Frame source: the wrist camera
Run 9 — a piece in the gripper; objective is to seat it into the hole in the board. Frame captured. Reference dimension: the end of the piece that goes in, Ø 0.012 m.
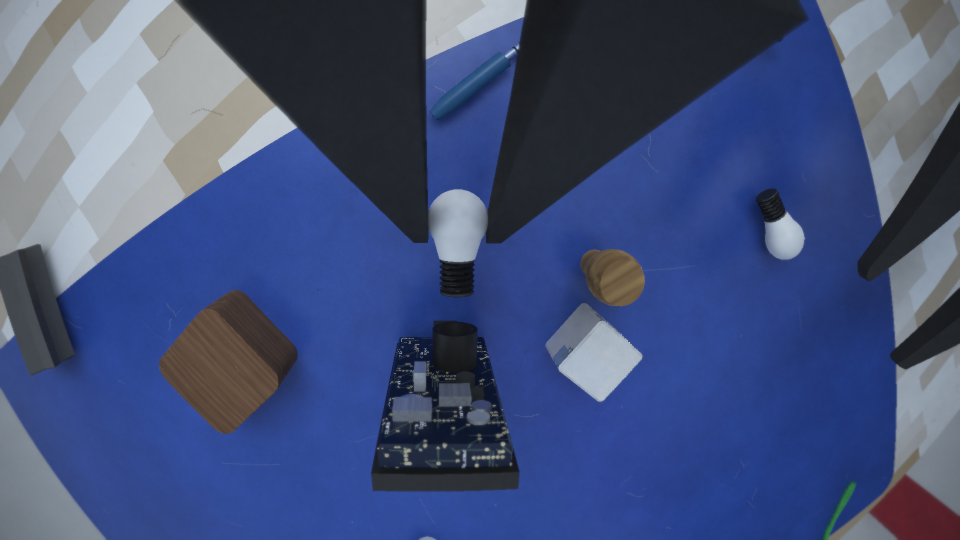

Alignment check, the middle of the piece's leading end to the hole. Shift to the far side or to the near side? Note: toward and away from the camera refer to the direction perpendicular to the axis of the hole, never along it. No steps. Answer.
Near side
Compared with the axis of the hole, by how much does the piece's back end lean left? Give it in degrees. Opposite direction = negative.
0
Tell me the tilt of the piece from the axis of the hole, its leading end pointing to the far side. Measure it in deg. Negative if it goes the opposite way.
0
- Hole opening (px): x=455, y=328
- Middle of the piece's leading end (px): x=456, y=293
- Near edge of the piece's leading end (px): x=456, y=297
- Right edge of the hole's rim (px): x=473, y=328
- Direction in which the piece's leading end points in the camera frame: [-0.02, 0.98, 0.22]
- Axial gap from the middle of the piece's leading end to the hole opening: 12 mm
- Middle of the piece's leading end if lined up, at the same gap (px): x=455, y=294
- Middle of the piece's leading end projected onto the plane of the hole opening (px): x=456, y=327
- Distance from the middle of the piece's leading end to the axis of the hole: 2 mm
